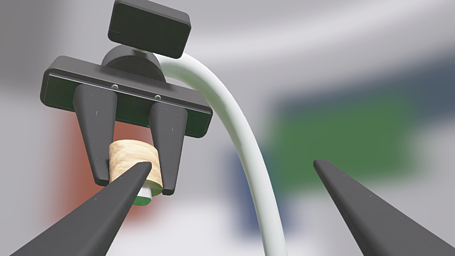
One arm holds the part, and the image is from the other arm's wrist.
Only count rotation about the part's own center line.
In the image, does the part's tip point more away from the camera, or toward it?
toward
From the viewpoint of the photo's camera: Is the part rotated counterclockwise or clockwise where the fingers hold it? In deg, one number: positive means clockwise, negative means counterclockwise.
13
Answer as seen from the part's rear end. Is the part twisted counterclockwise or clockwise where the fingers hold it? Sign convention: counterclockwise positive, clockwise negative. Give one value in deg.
13
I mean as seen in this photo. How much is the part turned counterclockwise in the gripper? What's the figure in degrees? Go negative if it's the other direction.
-13
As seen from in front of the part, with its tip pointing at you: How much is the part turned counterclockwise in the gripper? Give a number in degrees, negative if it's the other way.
-13
